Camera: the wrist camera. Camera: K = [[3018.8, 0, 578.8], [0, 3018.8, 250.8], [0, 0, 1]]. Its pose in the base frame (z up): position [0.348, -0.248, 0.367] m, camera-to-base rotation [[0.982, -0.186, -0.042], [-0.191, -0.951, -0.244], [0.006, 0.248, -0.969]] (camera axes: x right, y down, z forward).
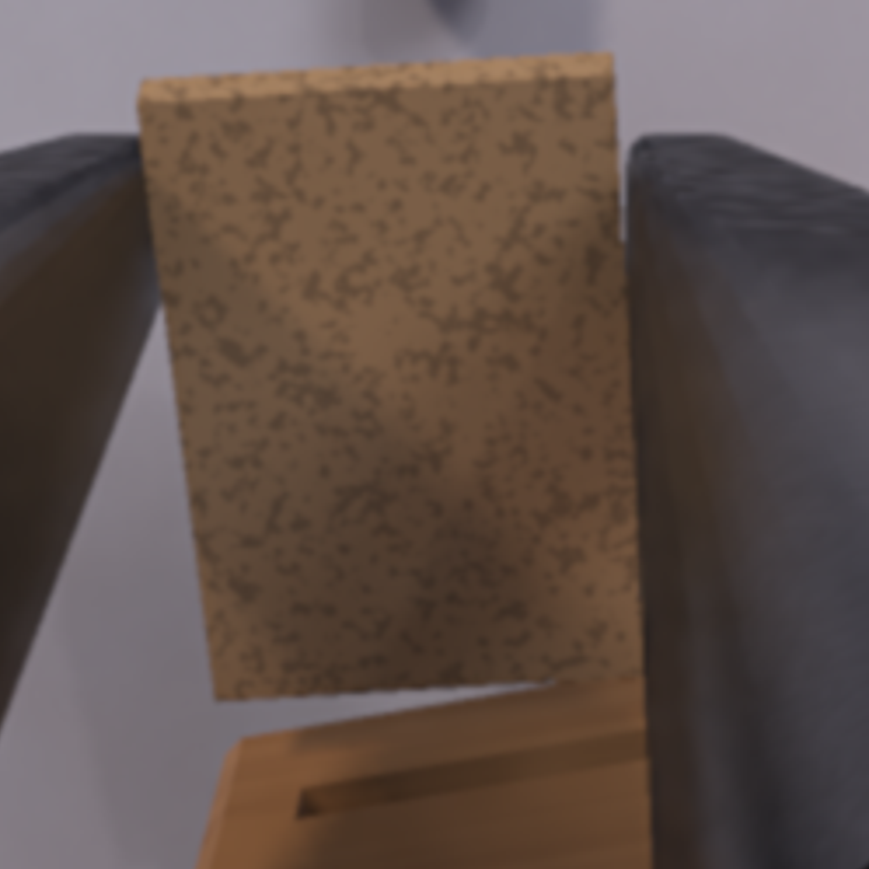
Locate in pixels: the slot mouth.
[526, 764]
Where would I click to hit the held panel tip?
[431, 678]
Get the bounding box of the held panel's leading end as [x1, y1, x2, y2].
[214, 651, 646, 704]
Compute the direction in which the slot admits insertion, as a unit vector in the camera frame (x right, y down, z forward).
[0.18, 0.95, 0.24]
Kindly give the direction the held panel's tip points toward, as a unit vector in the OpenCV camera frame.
[0.05, 0.89, 0.46]
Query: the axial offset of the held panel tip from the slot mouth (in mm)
3.8
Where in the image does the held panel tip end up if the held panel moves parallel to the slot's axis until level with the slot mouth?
[444, 741]
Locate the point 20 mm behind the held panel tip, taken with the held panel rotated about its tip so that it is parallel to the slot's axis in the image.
[358, 329]
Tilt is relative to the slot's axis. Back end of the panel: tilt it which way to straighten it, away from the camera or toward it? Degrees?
Away from the camera, 14°
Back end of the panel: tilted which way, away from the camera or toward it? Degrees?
Toward the camera, 14°
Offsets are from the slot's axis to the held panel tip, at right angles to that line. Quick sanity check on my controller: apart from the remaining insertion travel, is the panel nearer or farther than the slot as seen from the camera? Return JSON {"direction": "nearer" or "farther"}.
{"direction": "farther"}
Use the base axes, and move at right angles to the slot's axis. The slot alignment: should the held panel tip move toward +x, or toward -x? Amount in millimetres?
4.6 mm +x
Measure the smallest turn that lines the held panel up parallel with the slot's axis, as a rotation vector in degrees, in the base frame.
[-13, 0, 7]
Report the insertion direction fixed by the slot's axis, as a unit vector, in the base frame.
[-0.01, -1.00, 0.00]
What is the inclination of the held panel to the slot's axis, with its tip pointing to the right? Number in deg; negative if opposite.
-6
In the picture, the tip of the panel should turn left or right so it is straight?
right
